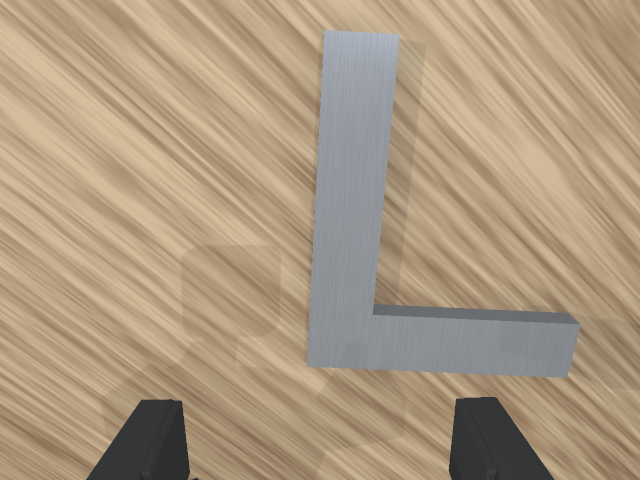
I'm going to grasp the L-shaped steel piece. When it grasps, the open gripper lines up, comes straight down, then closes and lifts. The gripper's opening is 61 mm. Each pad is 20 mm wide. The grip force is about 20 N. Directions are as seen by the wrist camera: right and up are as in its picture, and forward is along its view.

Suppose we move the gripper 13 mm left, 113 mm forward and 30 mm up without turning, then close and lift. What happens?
A finger hits the L-shaped steel piece on the way in.

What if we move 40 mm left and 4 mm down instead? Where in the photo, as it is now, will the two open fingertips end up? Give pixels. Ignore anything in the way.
(10, 453) and (276, 451)

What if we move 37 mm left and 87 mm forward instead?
(155, 348) and (302, 348)
